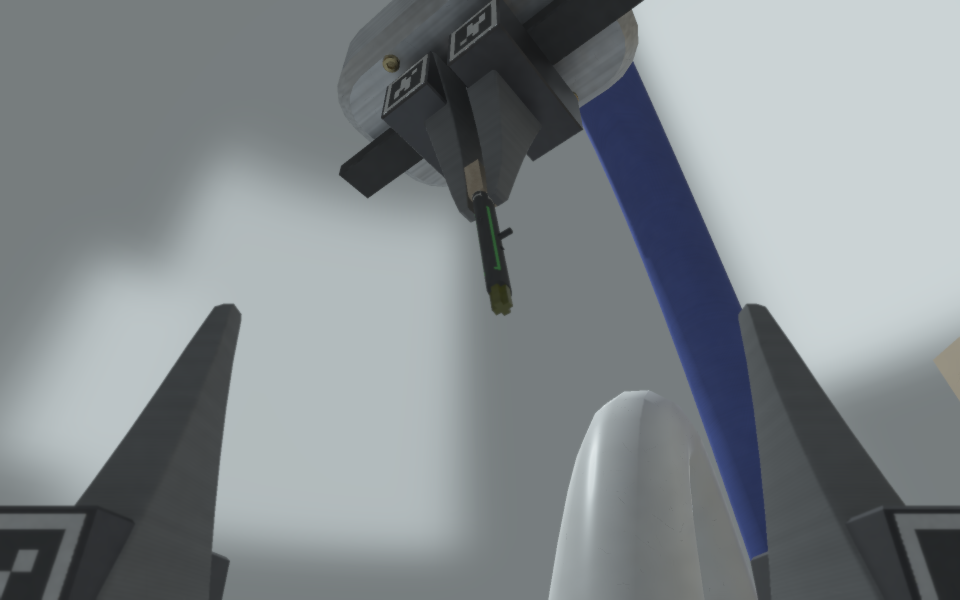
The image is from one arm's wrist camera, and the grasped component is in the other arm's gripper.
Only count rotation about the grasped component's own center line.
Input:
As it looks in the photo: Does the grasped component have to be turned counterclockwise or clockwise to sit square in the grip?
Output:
Counterclockwise
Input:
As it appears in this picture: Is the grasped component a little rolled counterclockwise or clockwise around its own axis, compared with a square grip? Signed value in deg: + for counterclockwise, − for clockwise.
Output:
-6
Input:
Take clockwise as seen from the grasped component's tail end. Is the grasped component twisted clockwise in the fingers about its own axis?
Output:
No
